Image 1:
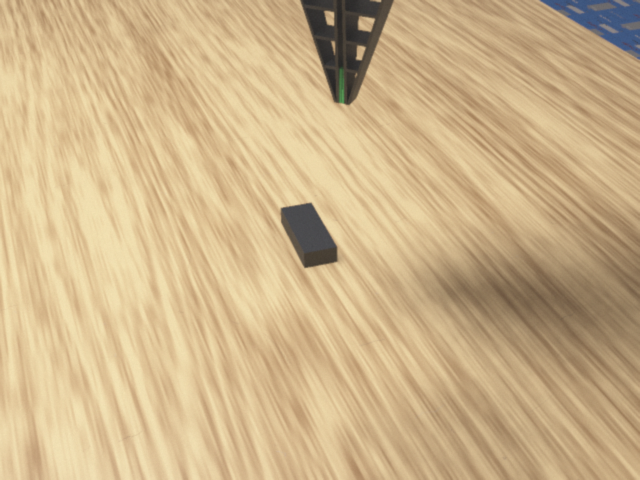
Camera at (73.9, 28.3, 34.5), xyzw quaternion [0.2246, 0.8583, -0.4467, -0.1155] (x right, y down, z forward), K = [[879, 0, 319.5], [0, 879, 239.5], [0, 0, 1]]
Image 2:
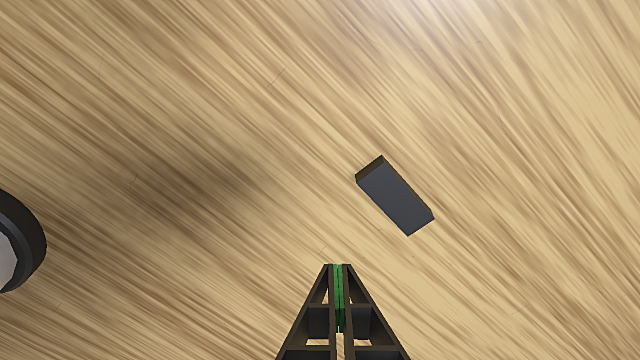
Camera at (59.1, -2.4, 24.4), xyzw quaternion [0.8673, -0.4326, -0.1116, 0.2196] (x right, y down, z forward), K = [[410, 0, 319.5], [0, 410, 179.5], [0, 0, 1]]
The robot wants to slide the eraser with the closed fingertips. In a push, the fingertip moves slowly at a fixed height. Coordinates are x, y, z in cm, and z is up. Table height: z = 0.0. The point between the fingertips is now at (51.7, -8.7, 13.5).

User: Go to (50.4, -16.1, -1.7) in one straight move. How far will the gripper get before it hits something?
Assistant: About 13.8 cm
